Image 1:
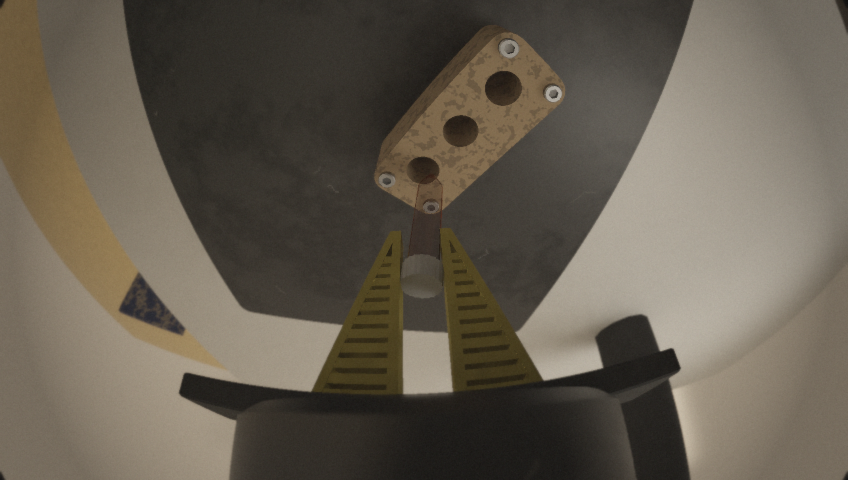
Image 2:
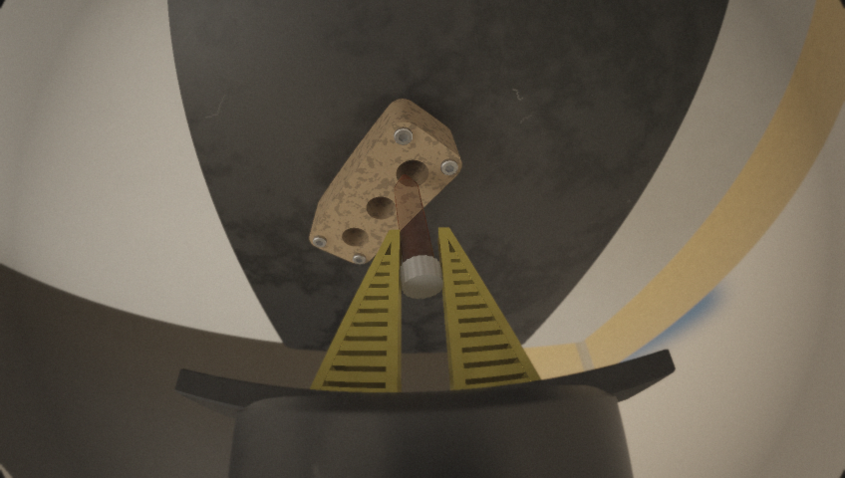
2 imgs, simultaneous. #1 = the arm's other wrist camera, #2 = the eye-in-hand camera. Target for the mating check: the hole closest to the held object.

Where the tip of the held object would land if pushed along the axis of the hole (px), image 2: [404, 172]
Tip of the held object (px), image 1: [431, 175]
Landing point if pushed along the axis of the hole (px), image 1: [431, 172]
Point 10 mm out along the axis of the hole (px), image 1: [422, 186]
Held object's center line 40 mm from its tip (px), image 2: [418, 259]
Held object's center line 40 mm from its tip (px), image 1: [423, 259]
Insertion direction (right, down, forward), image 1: [0.01, -0.72, 0.69]

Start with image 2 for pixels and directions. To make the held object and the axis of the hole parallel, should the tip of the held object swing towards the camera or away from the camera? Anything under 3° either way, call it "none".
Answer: none
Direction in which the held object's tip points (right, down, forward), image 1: [0.07, -0.72, 0.69]
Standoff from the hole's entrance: 2.4 mm
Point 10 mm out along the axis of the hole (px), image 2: [413, 189]
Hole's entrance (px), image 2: [412, 173]

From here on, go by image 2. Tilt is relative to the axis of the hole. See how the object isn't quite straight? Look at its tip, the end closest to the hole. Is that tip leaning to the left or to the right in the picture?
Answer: Left

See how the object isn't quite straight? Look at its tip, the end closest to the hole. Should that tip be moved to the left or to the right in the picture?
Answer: Right

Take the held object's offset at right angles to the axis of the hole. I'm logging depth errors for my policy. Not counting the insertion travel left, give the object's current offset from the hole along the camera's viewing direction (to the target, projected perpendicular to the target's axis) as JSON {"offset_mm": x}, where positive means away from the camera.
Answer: {"offset_mm": -0.7}
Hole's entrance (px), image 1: [422, 170]
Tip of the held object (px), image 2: [404, 176]

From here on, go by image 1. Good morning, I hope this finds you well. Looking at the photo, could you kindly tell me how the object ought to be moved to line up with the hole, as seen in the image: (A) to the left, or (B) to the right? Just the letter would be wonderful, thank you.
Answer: A

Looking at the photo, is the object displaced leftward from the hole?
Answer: No

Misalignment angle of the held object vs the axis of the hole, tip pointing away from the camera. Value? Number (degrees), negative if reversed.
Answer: 0.1
